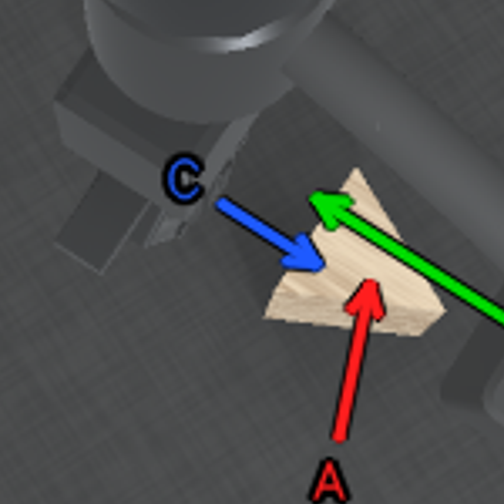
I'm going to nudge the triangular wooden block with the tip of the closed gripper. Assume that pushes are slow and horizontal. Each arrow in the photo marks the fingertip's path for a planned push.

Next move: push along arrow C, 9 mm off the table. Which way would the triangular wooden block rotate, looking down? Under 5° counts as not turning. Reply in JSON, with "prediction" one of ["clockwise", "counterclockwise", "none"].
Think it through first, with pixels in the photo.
The push goes from (222, 203) to (316, 264).
In the photo, it goes mostly right.
The center of mass is at (348, 271). Projected to the push's height, it's at (343, 280).
The push's line passes through the center of mass.
Pushing right, through the center of mass, slides it with almost no turn.
Answer: {"prediction": "none"}
